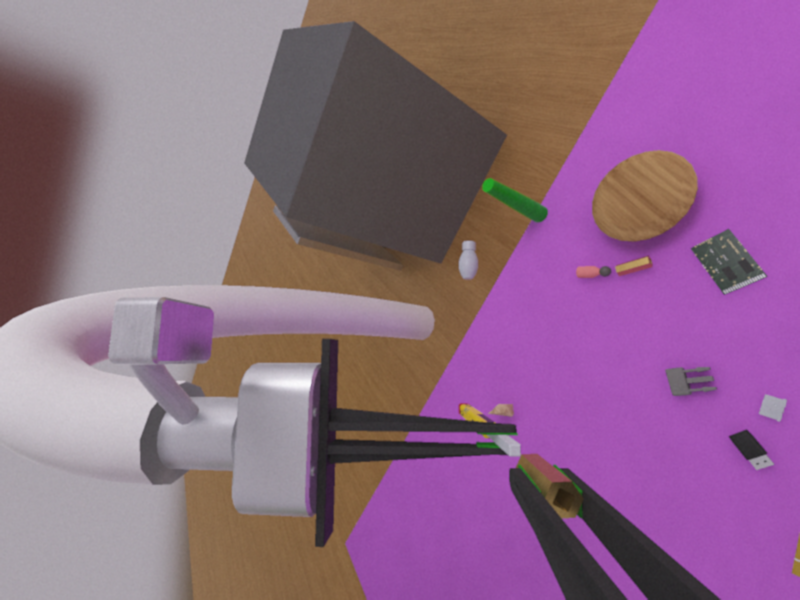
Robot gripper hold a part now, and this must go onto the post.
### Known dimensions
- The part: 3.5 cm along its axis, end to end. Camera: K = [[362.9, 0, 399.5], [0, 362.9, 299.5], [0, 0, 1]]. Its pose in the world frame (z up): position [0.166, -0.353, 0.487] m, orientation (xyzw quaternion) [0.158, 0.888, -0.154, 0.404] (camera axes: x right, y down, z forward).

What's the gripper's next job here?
Tilt the part's back end 2° up in the image, pivoting on its leading end. Roll it 27° counterclockwise, as seen from its back end. Shift the part 1.2 mm right and 1.6 mm up in the image. Then push it straight on.
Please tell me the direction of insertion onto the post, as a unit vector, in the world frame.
[0.72, -0.26, -0.64]
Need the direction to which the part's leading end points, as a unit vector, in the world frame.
[0.71, -0.29, -0.64]
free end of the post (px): (515, 450)
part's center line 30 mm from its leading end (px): (557, 494)
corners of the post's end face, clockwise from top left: (510, 445), (520, 445), (520, 455), (510, 455)
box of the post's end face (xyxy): [510, 445, 520, 455]
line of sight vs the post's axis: 21°
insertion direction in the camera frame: [0.00, 0.15, 0.99]
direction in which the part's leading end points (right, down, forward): [0.00, 0.12, 0.99]
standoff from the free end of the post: 25.8 mm
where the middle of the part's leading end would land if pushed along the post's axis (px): (513, 453)
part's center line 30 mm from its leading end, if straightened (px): (557, 491)
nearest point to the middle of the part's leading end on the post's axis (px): (532, 464)
